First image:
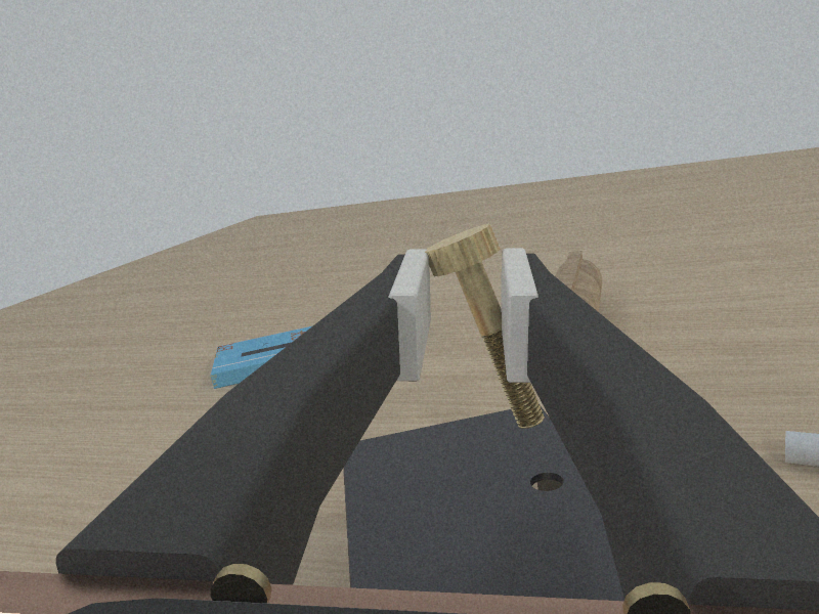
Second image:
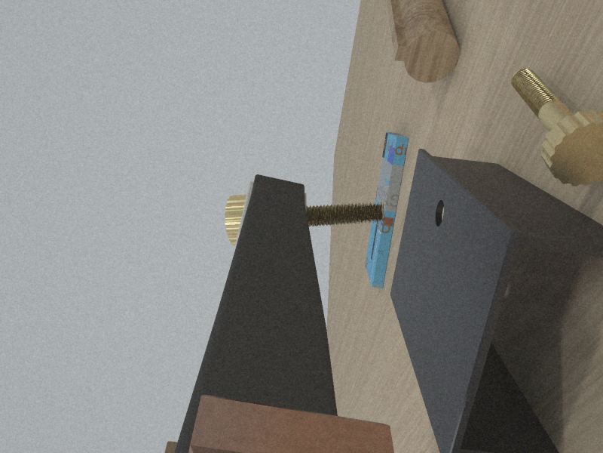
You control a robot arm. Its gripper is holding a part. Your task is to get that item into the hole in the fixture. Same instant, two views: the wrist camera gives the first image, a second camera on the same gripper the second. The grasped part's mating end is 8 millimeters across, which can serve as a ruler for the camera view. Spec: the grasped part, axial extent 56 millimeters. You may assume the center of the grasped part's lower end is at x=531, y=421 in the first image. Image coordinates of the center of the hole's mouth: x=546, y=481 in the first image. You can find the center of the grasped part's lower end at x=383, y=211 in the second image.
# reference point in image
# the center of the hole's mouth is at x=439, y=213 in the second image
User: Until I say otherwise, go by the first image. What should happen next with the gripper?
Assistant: Tilt the part's back end 14.3° to the right and 3.8° toward the viewer, pivoting on its tip. Move the part 2.4 mm to the right. Then slide it straight in.
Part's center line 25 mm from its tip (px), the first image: x=498, y=342
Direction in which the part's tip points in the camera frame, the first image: [0.39, 0.91, 0.17]
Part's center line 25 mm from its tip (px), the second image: x=314, y=216
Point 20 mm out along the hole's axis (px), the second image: x=383, y=206
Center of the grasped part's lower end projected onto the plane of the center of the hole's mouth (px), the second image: x=437, y=218
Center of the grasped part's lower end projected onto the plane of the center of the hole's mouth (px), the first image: x=538, y=481
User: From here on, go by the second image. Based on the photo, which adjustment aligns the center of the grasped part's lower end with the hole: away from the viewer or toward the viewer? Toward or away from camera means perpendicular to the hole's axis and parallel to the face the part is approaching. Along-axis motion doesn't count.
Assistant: Toward
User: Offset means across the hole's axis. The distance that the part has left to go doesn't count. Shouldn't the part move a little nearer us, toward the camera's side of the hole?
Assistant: Yes
